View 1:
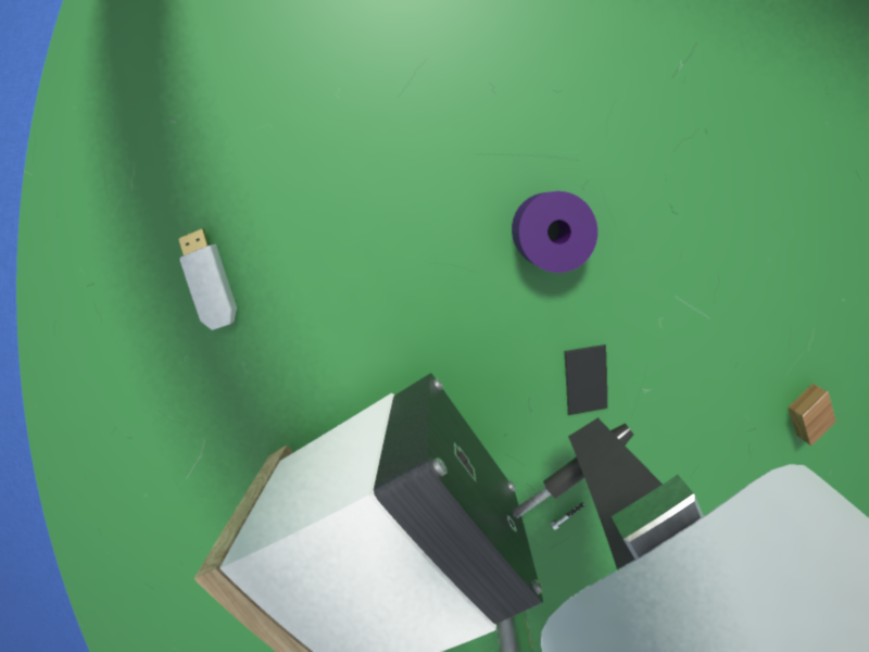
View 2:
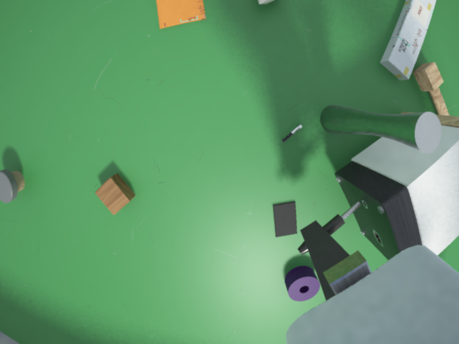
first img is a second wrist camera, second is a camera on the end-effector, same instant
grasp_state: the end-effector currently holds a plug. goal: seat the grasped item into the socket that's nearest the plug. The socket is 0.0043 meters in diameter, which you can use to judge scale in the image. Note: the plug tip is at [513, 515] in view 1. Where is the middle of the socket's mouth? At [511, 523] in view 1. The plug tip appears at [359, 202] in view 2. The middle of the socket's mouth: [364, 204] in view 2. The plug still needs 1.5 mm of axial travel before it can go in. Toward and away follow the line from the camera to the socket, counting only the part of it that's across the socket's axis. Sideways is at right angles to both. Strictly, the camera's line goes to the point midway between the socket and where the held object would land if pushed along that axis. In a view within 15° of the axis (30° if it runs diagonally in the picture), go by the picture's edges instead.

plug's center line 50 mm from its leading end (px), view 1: [615, 440]
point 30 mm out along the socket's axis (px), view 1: [578, 486]
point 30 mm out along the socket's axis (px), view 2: [330, 227]
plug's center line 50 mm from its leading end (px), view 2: [307, 245]
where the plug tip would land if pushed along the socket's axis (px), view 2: [361, 201]
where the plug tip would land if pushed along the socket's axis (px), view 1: [510, 516]
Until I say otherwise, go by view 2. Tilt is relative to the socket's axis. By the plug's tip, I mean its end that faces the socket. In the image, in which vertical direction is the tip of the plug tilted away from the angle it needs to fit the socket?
Up
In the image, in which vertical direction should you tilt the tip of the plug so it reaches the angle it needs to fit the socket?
Down
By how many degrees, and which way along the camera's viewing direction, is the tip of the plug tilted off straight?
4° toward the camera
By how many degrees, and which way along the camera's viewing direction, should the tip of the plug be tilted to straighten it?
4° away from the camera
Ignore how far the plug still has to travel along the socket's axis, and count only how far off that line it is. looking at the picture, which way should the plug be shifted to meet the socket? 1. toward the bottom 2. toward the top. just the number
1
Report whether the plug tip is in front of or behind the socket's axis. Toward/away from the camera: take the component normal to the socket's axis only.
behind
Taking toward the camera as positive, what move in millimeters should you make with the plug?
3.9 mm
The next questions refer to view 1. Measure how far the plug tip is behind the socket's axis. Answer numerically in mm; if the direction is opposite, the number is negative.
4.2
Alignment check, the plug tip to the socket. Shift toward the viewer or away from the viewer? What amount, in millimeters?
toward, 4.2 mm
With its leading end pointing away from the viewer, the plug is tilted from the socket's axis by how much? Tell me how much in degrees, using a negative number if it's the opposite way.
5
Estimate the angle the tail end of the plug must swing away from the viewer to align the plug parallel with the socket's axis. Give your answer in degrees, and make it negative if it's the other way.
5
